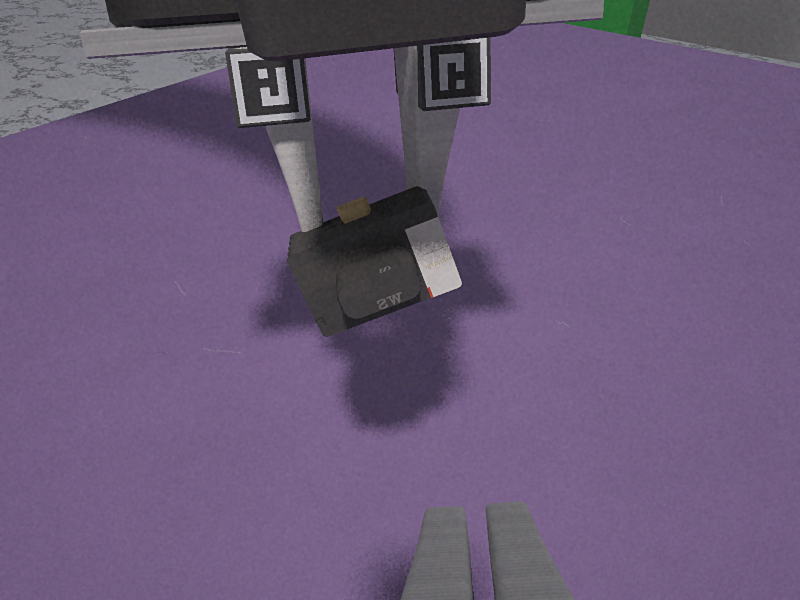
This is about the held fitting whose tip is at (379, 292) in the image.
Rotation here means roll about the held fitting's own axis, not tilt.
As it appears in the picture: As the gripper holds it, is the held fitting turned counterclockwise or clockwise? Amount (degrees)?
17° counterclockwise
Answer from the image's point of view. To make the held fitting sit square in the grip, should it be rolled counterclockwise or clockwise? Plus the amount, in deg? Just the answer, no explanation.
17° clockwise
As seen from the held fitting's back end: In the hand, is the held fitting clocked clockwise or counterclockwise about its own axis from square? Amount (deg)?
17° clockwise
